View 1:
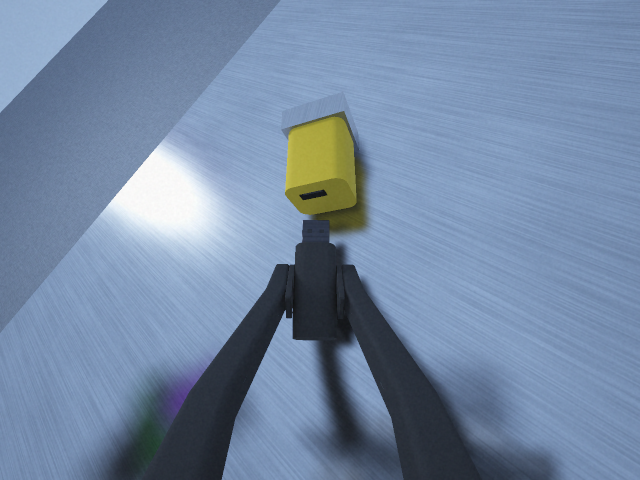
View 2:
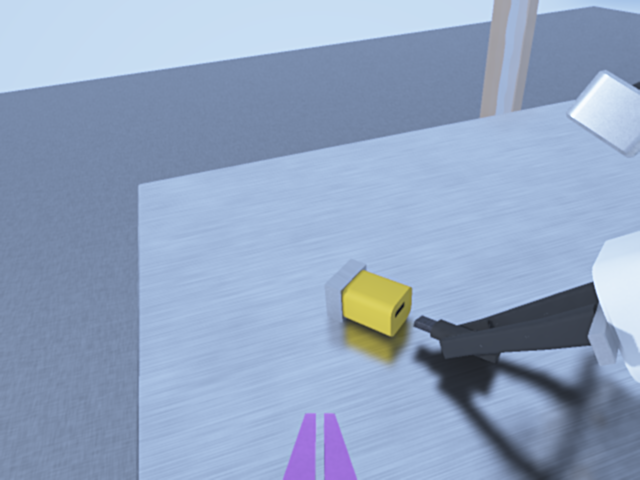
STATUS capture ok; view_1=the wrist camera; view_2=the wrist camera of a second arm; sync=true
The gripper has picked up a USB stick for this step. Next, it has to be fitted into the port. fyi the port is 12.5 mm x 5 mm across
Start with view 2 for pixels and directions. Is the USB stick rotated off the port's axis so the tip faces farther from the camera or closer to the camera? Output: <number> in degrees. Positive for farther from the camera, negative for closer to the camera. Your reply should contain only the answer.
0
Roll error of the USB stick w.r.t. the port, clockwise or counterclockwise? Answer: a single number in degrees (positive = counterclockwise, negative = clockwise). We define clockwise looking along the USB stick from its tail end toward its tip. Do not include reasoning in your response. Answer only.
-22
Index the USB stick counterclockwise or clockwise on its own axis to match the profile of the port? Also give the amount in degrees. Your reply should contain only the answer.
22° counterclockwise
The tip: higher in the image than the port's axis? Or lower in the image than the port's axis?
lower
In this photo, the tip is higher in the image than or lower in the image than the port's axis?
lower
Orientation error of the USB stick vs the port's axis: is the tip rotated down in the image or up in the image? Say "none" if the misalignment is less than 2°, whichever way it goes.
none
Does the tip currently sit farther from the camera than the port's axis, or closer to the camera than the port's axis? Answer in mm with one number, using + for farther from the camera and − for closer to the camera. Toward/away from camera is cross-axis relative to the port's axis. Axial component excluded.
2.6
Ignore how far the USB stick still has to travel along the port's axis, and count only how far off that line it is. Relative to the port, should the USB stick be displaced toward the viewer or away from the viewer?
Toward the viewer
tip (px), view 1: (315, 222)
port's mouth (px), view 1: (313, 195)
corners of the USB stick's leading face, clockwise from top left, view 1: (302, 219), (329, 219), (328, 224), (302, 224)
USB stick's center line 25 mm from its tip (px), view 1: (315, 274)
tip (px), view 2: (417, 320)
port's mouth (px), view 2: (399, 309)
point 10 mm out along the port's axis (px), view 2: (414, 315)
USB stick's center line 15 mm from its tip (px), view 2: (440, 329)
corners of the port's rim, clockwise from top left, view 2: (404, 300), (404, 306), (395, 318), (395, 312)
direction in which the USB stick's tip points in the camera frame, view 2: [-0.81, -0.28, 0.51]
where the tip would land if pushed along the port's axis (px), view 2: (399, 313)
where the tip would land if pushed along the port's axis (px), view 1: (316, 199)
